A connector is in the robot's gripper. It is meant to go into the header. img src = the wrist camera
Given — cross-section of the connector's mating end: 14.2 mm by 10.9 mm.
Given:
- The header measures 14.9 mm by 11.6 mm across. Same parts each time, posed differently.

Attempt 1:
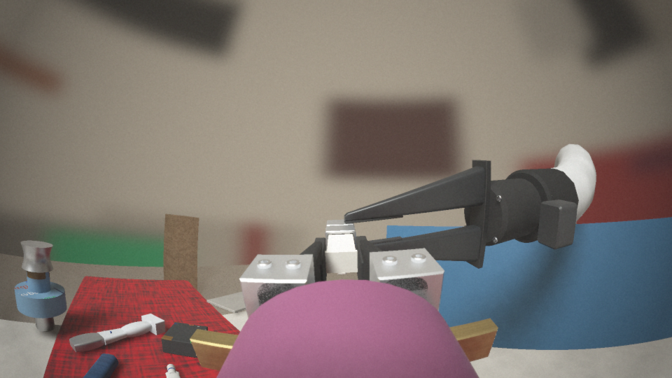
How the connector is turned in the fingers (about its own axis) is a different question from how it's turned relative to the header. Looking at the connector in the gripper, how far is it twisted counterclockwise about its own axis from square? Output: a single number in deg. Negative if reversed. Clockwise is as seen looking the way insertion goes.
0

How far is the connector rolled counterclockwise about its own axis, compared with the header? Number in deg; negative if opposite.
0

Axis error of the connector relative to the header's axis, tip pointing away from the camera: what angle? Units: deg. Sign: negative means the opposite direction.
0
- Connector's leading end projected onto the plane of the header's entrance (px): (340, 242)

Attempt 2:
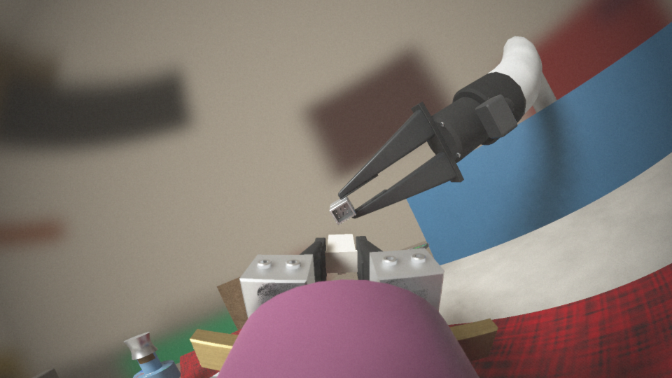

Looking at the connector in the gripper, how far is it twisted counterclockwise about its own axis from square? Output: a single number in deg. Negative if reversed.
0

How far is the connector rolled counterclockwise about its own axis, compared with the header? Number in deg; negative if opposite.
-29

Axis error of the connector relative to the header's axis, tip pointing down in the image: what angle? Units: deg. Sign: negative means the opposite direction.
0
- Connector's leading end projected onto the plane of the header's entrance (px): (339, 216)

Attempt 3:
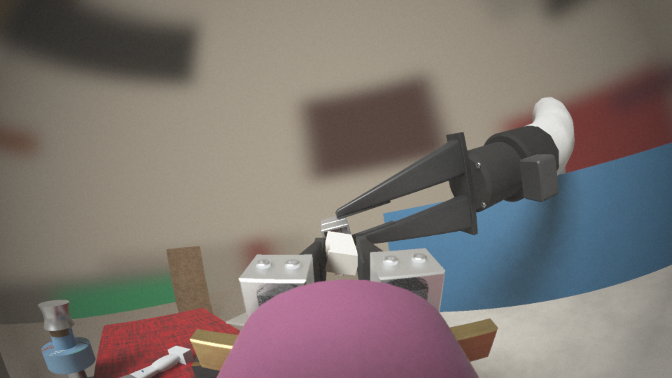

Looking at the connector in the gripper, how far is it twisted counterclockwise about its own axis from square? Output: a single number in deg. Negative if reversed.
-14

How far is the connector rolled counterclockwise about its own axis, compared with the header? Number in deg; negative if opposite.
-25

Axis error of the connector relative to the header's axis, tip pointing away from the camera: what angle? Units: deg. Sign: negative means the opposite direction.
-4
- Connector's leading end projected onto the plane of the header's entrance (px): (336, 235)

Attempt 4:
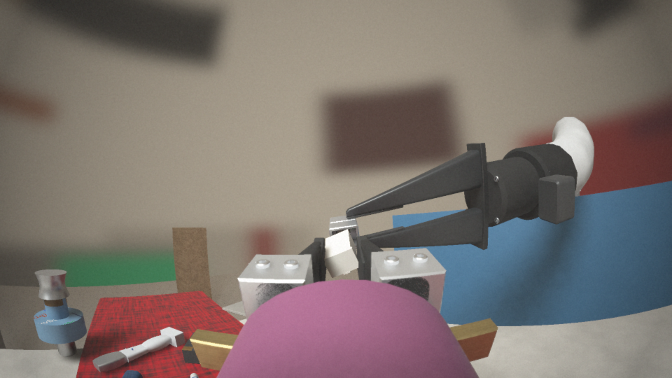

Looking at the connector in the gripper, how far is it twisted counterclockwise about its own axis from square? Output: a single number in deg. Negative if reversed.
22

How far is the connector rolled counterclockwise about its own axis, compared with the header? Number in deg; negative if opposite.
16

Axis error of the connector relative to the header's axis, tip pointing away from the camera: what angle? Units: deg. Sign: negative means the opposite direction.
-2
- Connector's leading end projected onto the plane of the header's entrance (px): (340, 238)

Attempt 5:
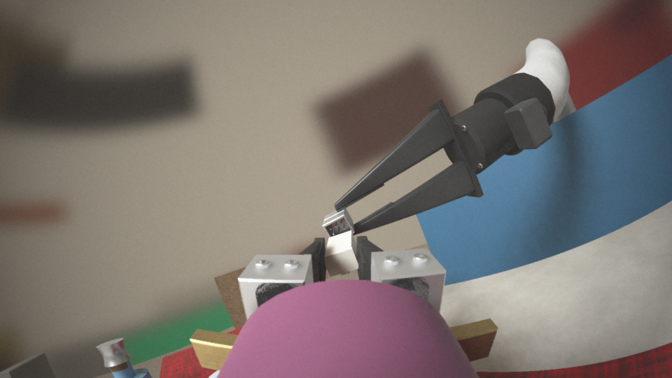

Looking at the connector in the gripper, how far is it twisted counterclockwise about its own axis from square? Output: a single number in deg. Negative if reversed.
18

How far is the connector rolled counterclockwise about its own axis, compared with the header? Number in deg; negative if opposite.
-8

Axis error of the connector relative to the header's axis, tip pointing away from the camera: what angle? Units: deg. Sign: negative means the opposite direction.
-1
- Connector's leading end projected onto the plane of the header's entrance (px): (343, 229)
